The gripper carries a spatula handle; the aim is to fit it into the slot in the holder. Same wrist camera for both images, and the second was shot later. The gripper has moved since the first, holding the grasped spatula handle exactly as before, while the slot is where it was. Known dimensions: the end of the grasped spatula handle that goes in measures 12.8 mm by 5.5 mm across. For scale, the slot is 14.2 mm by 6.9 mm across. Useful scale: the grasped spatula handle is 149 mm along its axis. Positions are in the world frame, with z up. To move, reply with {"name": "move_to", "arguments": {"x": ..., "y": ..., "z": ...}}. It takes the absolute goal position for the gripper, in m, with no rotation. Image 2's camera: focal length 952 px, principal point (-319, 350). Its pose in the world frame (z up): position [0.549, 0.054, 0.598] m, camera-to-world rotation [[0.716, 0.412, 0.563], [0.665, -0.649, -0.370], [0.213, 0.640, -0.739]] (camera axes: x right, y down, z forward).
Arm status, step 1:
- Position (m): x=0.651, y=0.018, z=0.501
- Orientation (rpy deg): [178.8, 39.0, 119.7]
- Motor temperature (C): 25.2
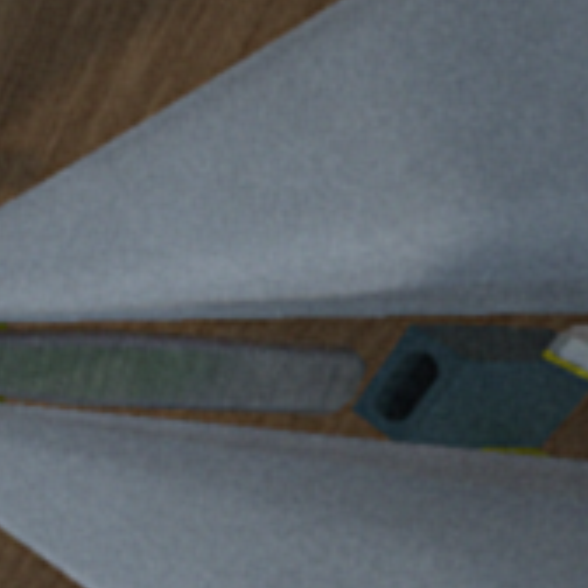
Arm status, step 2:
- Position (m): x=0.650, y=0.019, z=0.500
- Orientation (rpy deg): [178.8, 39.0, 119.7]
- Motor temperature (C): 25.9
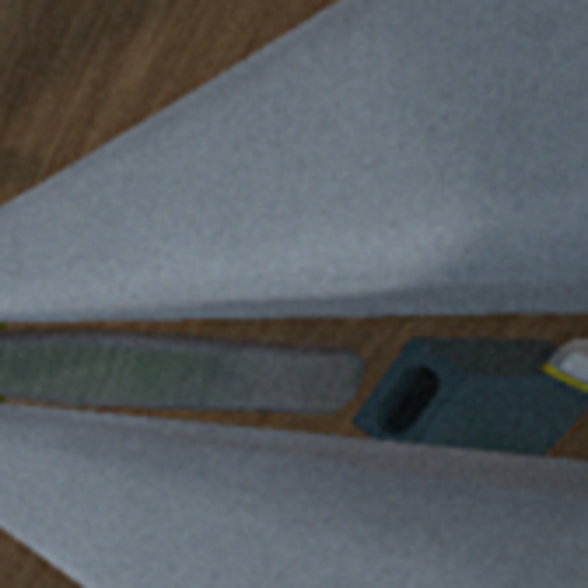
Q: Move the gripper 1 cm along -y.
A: {"name": "move_to", "arguments": {"x": 0.650, "y": 0.009, "z": 0.500}}
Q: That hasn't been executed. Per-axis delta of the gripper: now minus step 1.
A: x=-0.001, y=0.001, z=-0.001
